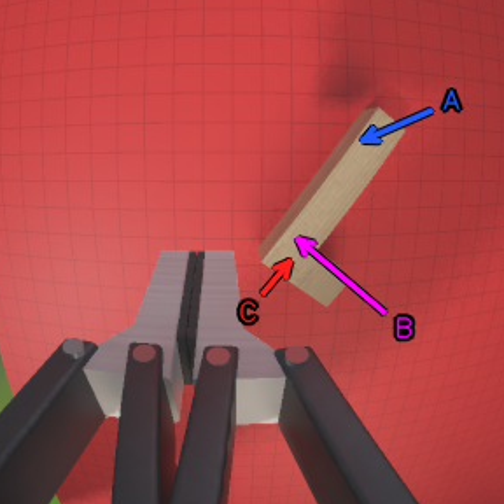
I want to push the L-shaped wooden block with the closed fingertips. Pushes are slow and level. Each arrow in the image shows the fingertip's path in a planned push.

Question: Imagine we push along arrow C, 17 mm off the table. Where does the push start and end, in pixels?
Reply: From [263, 293] to [289, 261]

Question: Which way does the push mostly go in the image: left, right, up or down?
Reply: up

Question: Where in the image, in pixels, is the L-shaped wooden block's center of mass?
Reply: [327, 210]

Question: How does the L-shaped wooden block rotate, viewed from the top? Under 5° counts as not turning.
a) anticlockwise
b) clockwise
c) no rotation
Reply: c
